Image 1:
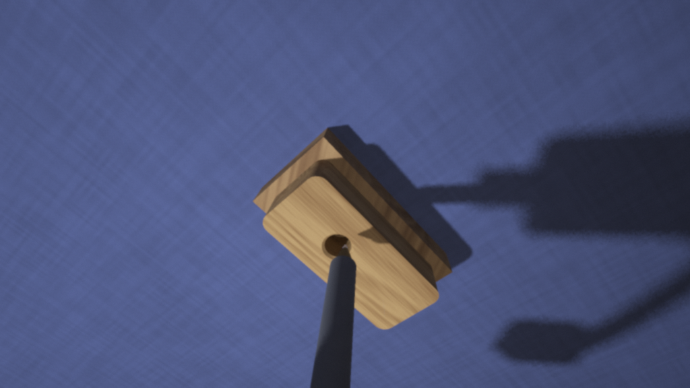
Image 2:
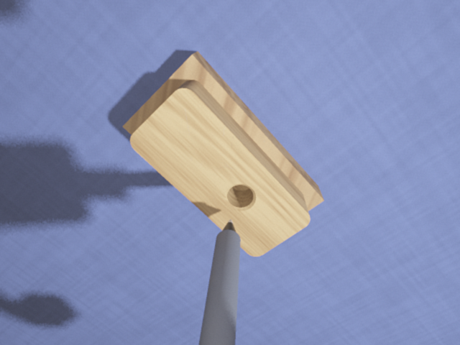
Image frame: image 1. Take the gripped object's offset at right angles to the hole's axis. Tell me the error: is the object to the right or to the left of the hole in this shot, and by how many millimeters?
To the right, 3.8 millimeters
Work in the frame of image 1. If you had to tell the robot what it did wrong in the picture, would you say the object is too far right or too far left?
I'd say it's too far right.
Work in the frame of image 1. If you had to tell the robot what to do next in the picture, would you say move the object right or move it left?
I'd say move it left.
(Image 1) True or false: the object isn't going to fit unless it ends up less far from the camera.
False
